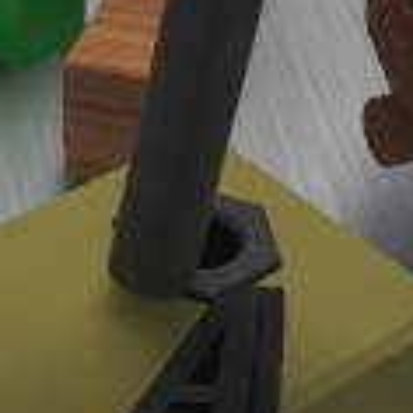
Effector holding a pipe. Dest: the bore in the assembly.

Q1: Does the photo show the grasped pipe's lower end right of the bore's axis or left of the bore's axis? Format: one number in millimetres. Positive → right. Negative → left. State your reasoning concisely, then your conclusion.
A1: Tip at x=150, y=271, bore at x=196, y=237
Gap along the axis ≈ 1.7 mm
Pushed straight in, it lands at x=150, y=280
Its miss has a component of 44.2 px left
Scale that way ≈ 7.19 px/mm
Offset = 44.2 / 7.19 = 6.1 mm
Answer: -6.1
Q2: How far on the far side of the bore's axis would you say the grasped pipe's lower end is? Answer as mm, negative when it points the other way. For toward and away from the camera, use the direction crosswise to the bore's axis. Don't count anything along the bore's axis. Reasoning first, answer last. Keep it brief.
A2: Tip at x=150, y=271, bore at x=196, y=237
Gap along the axis ≈ 1.7 mm
Pushed straight in, it lands at x=150, y=280
Its miss has a component of 44.8 px closer to the camera
Scale that way ≈ 4.63 px/mm
Offset = 44.8 / 4.63 = 9.7 mm
Answer: -9.7
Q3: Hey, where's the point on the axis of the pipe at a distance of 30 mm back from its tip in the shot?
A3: x=194, y=85
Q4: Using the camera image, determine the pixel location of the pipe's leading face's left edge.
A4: x=107, y=263
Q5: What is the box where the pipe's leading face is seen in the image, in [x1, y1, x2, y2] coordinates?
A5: [107, 244, 194, 299]
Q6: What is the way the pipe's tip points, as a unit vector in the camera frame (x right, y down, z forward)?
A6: [-0.18, 0.85, 0.50]
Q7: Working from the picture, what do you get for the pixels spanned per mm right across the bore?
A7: 7.1
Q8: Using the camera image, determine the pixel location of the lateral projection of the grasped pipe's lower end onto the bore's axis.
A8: x=196, y=227
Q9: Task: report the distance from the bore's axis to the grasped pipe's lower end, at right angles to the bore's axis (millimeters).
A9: 11.5 mm
